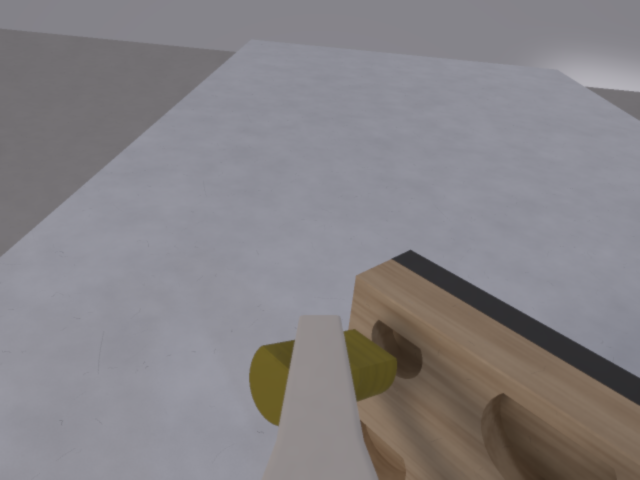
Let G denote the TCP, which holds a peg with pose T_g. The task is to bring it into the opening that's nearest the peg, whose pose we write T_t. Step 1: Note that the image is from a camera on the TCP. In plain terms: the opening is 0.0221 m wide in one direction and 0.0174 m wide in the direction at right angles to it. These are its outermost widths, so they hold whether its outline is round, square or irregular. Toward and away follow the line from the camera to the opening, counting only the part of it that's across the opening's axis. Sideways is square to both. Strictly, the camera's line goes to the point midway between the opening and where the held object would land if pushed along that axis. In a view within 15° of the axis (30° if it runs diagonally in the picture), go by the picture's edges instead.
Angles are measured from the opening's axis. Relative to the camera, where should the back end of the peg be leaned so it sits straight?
Away from the camera
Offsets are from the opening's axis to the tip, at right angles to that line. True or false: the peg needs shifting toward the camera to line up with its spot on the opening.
False
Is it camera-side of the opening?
Yes.
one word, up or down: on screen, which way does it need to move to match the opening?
down
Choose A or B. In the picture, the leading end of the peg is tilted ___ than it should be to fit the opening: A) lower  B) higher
A
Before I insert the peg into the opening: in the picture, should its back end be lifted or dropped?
Dropped
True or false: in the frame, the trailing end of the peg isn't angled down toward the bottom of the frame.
True
